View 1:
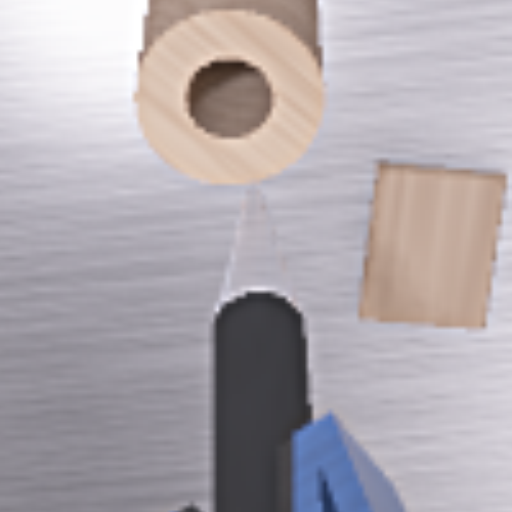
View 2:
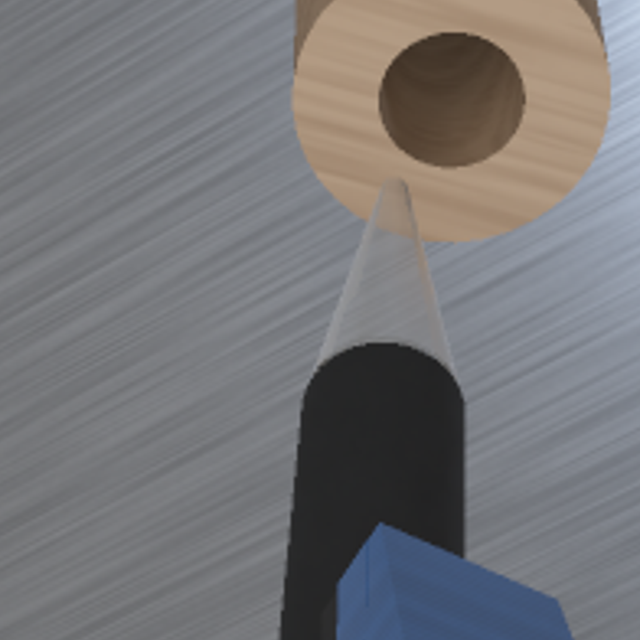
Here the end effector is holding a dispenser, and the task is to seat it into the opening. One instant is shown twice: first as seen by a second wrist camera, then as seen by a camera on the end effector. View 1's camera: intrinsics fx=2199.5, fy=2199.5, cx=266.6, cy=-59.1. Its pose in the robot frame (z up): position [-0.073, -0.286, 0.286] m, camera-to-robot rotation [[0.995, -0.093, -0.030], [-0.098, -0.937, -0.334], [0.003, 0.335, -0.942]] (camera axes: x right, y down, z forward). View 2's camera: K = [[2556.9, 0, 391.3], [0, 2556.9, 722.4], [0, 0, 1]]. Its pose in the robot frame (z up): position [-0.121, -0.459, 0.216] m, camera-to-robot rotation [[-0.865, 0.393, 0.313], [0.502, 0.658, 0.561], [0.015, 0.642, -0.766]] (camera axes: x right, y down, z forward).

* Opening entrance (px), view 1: (229, 98)
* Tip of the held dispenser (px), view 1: (254, 194)
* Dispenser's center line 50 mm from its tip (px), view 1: (264, 472)
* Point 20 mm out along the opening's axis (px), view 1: (227, 174)
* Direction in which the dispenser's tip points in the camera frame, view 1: [-0.02, -0.38, 0.93]
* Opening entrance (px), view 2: (451, 101)
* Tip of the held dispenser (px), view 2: (394, 189)
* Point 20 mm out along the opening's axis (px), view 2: (462, 246)
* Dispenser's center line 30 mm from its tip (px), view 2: (382, 440)
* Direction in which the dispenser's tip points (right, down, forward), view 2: [0.02, -0.62, 0.79]
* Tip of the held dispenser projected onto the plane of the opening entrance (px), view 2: (390, 70)
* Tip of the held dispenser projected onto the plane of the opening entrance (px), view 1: (254, 129)

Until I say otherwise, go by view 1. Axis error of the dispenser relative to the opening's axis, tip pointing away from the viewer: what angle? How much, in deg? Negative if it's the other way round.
-3

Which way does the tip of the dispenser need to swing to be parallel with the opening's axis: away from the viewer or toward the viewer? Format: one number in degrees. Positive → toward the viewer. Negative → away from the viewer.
-3

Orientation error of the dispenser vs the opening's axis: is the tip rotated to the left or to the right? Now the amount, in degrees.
Left, 1°

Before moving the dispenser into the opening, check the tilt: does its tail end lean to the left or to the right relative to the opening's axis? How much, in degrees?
Right, 1°

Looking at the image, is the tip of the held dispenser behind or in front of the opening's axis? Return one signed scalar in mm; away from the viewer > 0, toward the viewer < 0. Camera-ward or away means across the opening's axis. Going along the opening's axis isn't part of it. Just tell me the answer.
4

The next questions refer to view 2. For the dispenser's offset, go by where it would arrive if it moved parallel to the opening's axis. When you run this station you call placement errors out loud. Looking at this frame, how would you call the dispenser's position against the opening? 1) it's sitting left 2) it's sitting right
1
